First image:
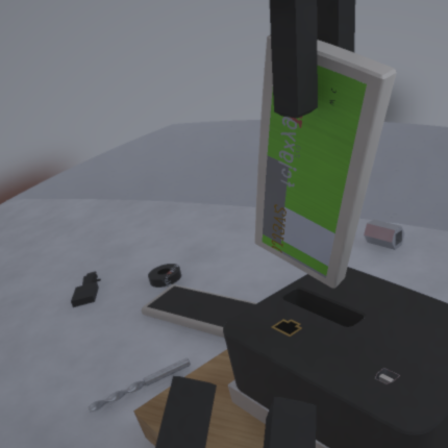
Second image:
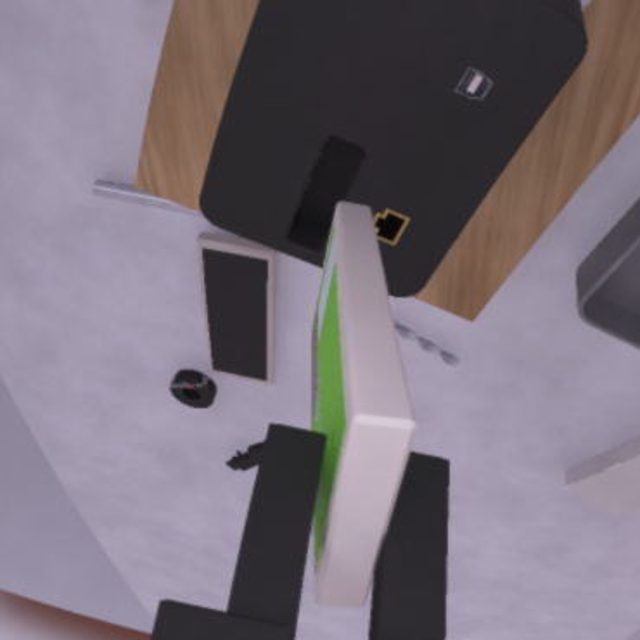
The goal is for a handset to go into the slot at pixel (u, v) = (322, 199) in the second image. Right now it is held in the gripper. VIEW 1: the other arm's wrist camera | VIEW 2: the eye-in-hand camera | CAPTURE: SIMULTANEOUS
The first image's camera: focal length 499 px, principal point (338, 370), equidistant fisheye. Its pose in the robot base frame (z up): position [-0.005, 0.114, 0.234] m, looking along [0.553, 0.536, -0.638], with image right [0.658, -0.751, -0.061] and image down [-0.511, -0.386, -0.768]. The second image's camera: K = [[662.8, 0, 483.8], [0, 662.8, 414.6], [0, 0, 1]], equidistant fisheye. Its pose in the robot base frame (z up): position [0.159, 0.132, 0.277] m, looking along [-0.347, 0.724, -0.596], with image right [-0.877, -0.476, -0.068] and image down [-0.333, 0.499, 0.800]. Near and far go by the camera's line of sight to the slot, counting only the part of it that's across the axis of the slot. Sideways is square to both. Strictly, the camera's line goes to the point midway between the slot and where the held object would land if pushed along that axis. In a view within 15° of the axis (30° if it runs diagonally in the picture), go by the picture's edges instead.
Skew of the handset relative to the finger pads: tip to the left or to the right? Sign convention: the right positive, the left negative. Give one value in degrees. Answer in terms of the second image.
-8
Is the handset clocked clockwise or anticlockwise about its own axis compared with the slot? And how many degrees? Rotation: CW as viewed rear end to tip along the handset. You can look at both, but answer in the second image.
10 degrees anticlockwise
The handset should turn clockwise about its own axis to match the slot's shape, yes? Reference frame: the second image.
Yes
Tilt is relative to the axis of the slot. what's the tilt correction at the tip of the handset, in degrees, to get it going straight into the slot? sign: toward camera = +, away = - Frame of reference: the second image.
+22°
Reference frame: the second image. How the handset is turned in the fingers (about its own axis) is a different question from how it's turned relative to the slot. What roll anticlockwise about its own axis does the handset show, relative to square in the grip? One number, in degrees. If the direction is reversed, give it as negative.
1
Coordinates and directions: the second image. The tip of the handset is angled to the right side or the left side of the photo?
It is angled to the left side.
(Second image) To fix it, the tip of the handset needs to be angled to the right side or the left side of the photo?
It needs to be angled to the right side.
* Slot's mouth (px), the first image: (321, 305)
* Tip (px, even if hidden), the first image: (298, 260)
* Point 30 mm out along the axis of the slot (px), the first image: (316, 256)
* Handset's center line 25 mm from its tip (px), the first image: (303, 223)
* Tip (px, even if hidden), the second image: (338, 274)
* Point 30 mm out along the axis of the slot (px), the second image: (300, 252)
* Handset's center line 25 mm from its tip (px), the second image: (340, 309)
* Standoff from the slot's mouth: 34 mm
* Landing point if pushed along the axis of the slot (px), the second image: (360, 210)
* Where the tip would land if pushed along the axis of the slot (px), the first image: (305, 317)
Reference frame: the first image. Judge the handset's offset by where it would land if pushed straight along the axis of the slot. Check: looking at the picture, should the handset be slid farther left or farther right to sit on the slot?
Farther right
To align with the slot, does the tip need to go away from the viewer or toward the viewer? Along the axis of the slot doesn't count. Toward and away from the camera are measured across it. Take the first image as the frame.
Away
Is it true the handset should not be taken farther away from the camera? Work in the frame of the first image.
No
